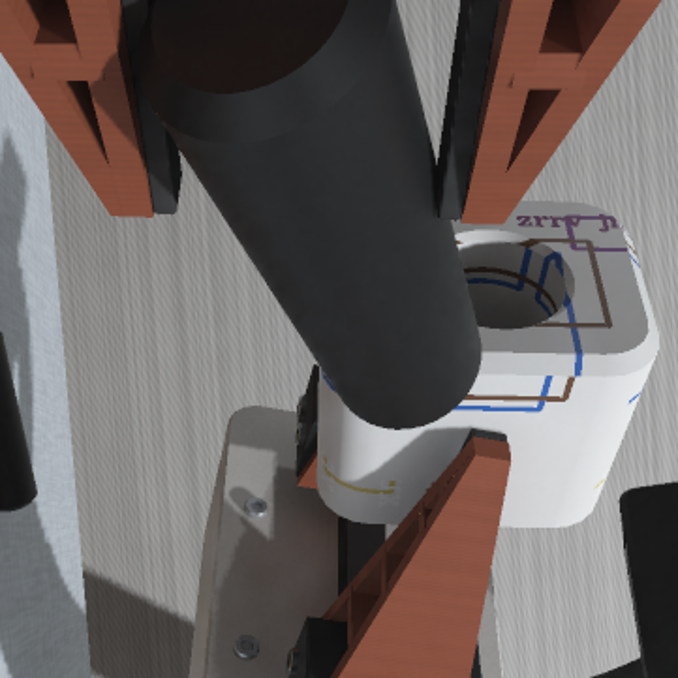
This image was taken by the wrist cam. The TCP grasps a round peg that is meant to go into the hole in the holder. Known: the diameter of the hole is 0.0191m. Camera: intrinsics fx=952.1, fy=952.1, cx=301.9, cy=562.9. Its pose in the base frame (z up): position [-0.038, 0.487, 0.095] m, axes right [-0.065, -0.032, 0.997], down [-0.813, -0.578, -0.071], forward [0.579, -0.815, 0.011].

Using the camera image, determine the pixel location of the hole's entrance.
[496, 277]

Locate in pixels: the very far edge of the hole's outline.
[502, 235]

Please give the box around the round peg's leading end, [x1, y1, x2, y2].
[353, 313, 465, 419]

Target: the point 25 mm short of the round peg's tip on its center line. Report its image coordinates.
[359, 252]

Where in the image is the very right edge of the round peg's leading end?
[465, 369]

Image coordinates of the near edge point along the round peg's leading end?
[404, 419]

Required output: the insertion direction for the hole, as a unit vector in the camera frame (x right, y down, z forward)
[-0.01, 0.58, 0.81]

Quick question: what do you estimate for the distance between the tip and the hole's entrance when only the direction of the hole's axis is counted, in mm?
6.0 mm

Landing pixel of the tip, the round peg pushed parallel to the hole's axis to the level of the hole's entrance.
[403, 402]

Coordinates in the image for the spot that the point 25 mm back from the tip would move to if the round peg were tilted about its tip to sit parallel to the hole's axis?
[434, 166]

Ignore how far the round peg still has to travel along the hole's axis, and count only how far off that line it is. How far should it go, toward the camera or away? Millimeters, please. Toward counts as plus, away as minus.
-26.2 mm

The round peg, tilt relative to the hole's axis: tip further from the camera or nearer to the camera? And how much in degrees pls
Further, 25°

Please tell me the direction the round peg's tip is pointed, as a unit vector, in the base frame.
[0.34, -0.90, 0.28]

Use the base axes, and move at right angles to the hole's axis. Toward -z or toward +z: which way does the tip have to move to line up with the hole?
+z

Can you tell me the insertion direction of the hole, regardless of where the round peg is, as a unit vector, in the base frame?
[0.00, -1.00, -0.04]

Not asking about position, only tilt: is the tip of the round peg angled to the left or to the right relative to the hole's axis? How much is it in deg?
Right, 12°

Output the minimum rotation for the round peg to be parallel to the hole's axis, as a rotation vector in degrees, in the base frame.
[19, 1, -21]

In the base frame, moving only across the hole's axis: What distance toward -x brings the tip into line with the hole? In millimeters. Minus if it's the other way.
-22.9

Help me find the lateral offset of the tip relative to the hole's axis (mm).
27.7 mm
